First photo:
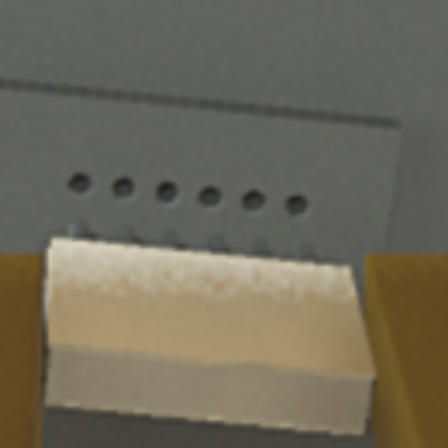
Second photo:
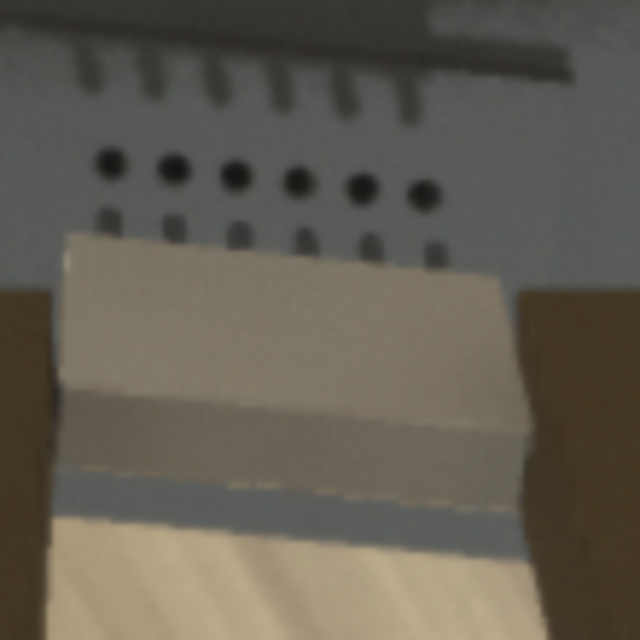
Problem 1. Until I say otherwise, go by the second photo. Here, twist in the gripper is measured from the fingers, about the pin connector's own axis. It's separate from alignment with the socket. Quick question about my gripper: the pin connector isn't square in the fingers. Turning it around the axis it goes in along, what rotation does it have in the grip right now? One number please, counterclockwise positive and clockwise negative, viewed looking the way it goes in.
-6°
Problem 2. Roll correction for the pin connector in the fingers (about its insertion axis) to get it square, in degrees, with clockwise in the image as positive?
-6°
